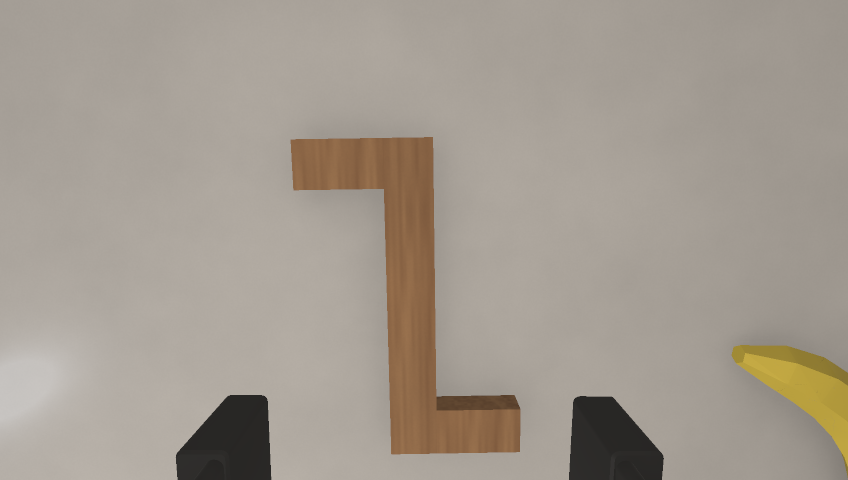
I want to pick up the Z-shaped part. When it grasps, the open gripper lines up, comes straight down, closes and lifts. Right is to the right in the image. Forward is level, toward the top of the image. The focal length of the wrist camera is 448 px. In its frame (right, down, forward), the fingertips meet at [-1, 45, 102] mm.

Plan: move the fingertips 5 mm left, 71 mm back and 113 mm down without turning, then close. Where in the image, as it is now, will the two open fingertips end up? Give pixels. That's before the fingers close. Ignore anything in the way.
[342, 441] and [479, 441]

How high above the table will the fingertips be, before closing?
5 mm

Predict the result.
A finger hits the Z-shaped part on the way in.
